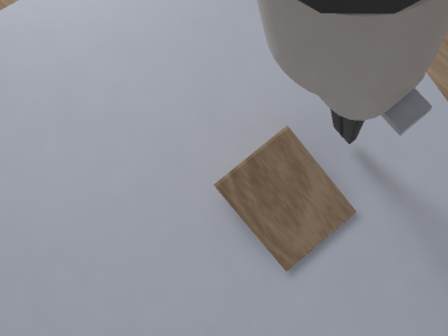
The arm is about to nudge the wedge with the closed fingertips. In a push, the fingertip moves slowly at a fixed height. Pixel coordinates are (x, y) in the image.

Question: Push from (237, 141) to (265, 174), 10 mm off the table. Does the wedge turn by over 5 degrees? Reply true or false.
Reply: false
